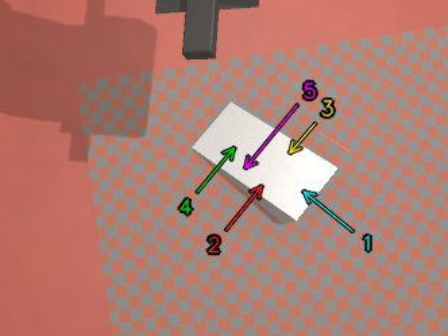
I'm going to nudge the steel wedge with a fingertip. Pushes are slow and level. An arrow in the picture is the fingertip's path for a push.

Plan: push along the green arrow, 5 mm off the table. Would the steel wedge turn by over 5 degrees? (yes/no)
yes
